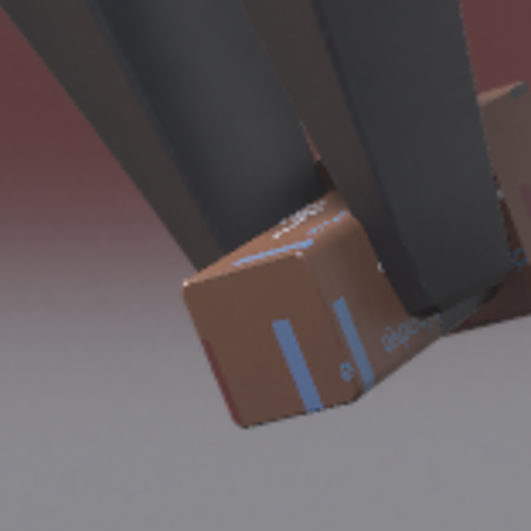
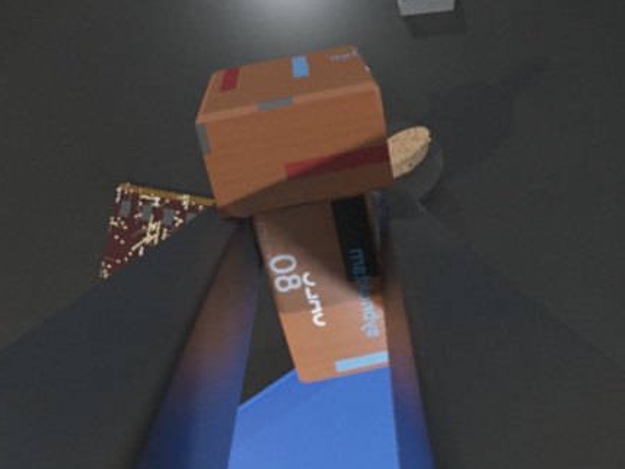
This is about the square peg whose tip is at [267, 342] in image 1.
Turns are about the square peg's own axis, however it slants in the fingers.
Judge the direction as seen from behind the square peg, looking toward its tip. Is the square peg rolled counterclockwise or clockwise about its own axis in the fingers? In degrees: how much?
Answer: Counterclockwise, 6 degrees

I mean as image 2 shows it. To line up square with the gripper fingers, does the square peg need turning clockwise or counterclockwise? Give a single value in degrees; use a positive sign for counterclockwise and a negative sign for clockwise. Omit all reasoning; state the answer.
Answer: -6

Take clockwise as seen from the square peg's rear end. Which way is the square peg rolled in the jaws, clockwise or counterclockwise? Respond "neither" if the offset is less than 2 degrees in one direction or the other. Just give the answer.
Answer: Counterclockwise

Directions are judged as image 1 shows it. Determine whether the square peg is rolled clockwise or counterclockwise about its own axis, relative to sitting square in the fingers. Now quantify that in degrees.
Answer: Clockwise, 6 degrees
